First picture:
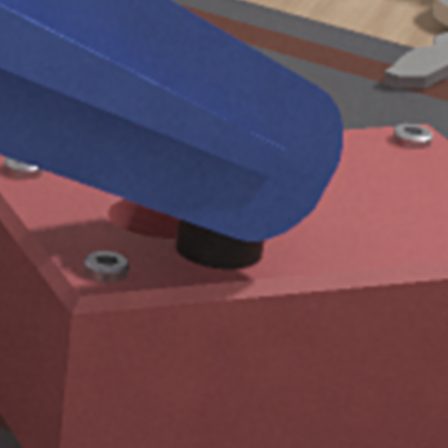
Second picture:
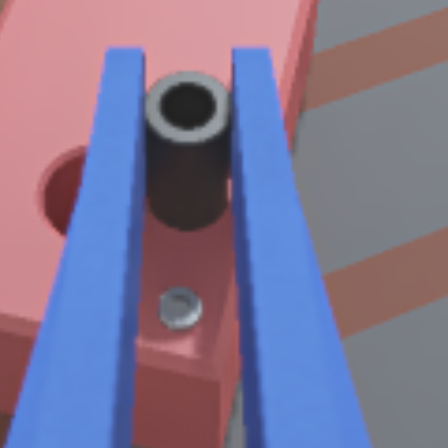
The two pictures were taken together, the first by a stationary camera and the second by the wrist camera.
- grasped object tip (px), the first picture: [218, 249]
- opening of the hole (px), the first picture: [161, 212]
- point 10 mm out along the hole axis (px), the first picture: [170, 123]
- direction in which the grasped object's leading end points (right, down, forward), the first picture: [-0.05, 0.92, 0.39]
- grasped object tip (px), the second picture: [188, 194]
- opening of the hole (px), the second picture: [94, 193]
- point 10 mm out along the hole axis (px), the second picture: [89, 140]
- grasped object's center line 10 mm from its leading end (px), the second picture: [188, 140]
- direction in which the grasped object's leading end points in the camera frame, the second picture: [0.00, 0.69, 0.73]
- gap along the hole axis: 0 mm
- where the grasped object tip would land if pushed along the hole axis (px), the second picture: [188, 194]
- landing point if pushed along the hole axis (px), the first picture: [218, 251]
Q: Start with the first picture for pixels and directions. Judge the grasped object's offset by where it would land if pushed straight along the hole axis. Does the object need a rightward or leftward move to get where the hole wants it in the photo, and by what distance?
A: Leftward, 6 mm
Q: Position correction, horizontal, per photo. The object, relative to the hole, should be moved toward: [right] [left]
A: Left
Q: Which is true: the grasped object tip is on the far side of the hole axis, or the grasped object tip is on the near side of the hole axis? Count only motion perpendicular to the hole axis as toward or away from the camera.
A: near side
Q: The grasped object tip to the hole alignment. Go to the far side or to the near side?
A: far side
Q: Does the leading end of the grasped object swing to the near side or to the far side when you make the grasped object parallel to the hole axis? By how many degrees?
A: 0 degrees
